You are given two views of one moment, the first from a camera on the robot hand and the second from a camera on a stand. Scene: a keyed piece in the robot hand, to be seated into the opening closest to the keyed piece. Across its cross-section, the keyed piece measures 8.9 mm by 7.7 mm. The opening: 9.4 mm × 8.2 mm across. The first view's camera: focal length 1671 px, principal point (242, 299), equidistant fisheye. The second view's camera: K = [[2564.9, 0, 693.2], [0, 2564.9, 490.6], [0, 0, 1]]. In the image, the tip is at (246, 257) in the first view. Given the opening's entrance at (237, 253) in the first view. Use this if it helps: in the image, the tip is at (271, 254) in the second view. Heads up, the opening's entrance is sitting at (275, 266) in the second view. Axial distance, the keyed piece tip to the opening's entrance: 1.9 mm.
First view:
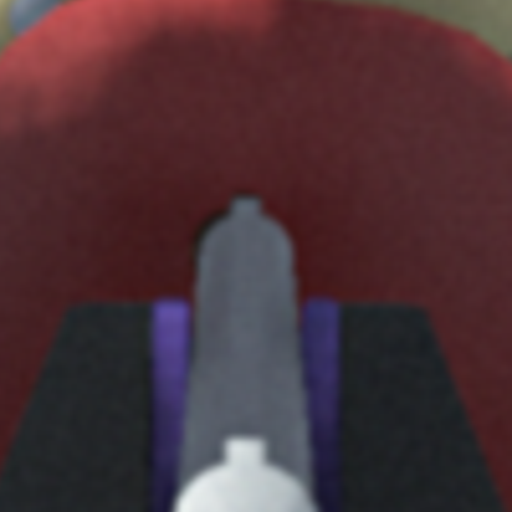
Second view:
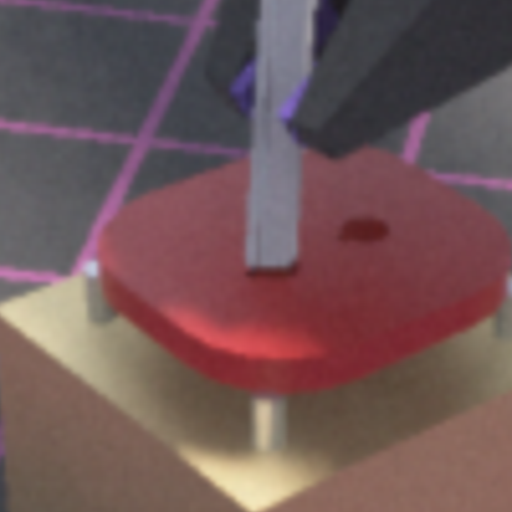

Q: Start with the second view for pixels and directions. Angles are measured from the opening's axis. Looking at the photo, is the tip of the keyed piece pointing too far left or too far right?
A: It's pointing too far left.
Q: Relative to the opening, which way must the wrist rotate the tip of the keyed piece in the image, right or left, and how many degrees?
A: Right, 3 degrees
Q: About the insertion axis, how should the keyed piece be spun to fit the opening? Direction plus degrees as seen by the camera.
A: CW 9°
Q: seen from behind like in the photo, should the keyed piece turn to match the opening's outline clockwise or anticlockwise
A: clockwise
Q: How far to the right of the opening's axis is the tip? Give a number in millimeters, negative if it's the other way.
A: -0.5
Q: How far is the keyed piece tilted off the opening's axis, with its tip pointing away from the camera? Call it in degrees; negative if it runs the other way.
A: -1
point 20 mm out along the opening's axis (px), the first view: (243, 313)
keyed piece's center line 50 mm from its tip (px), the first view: (245, 505)
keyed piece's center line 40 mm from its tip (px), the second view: (286, 31)
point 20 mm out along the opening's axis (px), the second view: (275, 159)
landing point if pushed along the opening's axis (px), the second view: (271, 264)
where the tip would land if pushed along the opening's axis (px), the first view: (245, 252)
